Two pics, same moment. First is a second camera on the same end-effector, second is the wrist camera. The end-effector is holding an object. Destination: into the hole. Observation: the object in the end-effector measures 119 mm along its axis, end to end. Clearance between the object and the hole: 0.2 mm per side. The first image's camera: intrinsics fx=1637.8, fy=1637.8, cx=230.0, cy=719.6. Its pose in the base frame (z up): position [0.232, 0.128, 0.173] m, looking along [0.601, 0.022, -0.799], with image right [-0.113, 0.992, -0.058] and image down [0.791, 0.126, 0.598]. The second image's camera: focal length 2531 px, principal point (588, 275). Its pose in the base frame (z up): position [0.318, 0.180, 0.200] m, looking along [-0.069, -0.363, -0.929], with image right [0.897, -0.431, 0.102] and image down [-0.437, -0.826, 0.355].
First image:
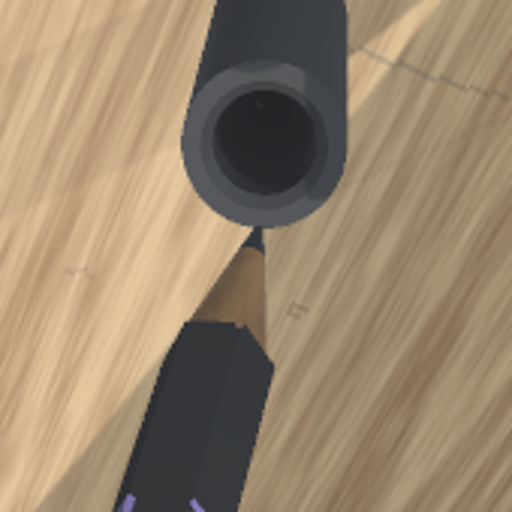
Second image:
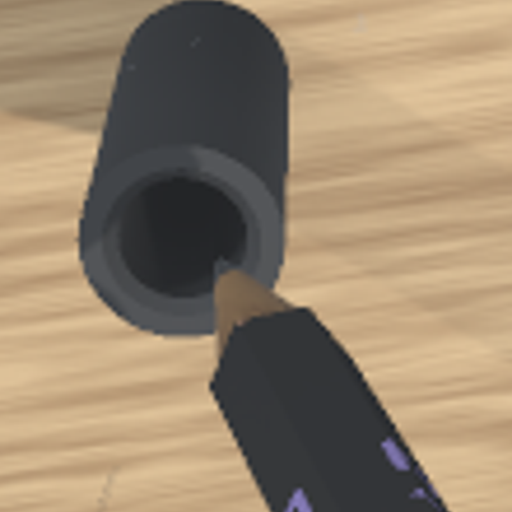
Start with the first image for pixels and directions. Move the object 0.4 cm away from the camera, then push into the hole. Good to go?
Not yet. That move goes the wrong way. Swing the object's back end 5° right and 11° towards the camera, pivoting on its leading end. Move the object 0.4 cm towards the camera. Then guide it straight in.

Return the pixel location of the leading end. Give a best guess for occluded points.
(258, 230)

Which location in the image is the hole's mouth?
(264, 147)

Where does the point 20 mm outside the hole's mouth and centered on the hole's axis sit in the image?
(253, 227)

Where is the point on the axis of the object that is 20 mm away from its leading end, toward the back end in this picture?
(217, 366)

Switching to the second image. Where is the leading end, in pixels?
(220, 265)

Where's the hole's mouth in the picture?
(182, 243)

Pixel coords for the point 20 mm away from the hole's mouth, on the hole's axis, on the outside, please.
(167, 348)

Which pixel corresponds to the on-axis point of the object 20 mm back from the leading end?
(281, 372)

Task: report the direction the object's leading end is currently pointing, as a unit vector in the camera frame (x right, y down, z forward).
[-0.32, -0.34, 0.89]

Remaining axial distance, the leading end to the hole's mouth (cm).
1.0 cm

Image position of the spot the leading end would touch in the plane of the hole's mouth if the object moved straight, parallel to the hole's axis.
(225, 215)

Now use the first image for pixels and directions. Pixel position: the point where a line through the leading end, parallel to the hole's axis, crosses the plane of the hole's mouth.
(263, 189)
